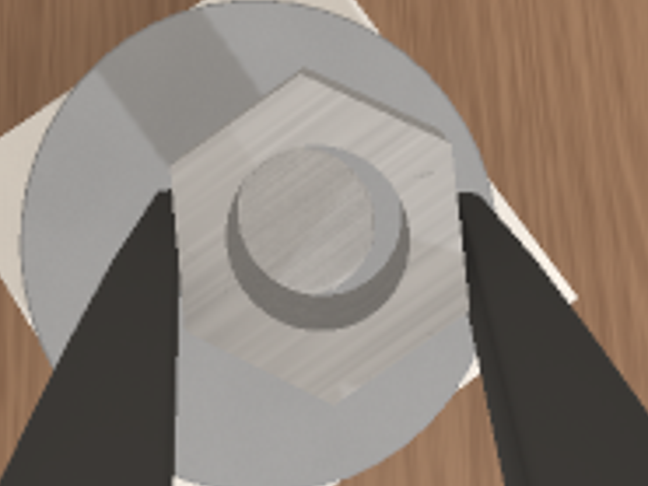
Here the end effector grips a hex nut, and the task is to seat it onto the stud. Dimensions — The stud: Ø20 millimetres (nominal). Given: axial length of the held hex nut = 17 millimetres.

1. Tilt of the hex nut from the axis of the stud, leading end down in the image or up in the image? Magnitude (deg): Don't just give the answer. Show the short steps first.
Leading end at (319, 212)
10 mm back along its center line: (318, 226)
If it were straight, that would be at (326, 207)
The difference has a component of 18.6 px down in the image
At about 8.64 px/mm, that's 18.6 / 8.64 = 2.2 mm
Its rear end leans asin(2.2 / 10) = 13° that way, so its leading end points up in the image
Answer: Up, 13 degrees
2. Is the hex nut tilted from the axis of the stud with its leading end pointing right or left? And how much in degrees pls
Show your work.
Leading end at (319, 212)
10 mm back along its center line: (318, 226)
If it were straight, that would be at (326, 207)
The difference has a component of 8.8 px left
At about 8.41 px/mm, that's 8.8 / 8.41 = 1.0 mm
Its rear end leans asin(1.0 / 10) = 6° that way, so its leading end points right
Answer: Right, 6 degrees
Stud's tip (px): (304, 219)
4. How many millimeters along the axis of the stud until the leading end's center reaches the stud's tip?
Unclear from nearly end-on: about 0 to 17 mm. A side view would help.
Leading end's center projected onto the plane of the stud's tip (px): (311, 217)
